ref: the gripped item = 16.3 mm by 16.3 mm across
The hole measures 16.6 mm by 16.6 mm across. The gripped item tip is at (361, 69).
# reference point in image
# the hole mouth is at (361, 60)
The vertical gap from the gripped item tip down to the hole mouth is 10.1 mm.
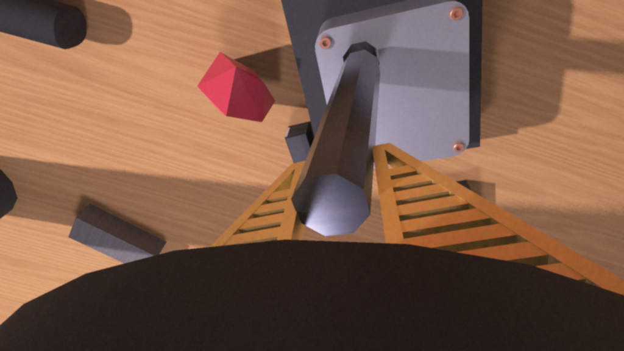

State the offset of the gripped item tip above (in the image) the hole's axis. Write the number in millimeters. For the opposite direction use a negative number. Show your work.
Tip at (361, 69), hole at (361, 60)
Gap along the axis ≈ 10.1 mm
Pushed straight in, it lands at (360, 63)
Its miss has a component of 3.0 px down in the image
Scale that way ≈ 2.14 px/mm
Offset = 3.0 / 2.14 = 1.4 mm
So: -1.4
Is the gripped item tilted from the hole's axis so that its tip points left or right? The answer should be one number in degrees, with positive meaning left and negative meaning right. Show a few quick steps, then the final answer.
Tip at (361, 69)
50 mm back along its center line: (351, 113)
If it were straight, that would be at (367, 110)
The difference has a component of 15.6 px left
At about 3.0 px/mm, that's 15.6 / 3.0 = 5.2 mm
Its rear end leans asin(5.2 / 50) = 6° that way, so its tip points right
So: -6
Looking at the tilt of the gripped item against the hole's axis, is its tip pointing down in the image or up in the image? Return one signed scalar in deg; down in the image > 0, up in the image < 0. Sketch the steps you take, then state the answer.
Tip at (361, 69)
50 mm back along its center line: (351, 113)
If it were straight, that would be at (367, 110)
The difference has a component of 3.7 px down in the image
At about 2.82 px/mm, that's 3.7 / 2.82 = 1.3 mm
Its rear end leans asin(1.3 / 50) = 1° that way, so its tip points up in the image
So: -1
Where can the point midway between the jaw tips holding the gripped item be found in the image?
(340, 160)
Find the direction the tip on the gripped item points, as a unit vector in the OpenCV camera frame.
[0.18, -0.54, 0.82]
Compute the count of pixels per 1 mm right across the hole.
2.1
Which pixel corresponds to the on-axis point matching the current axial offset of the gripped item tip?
(362, 66)
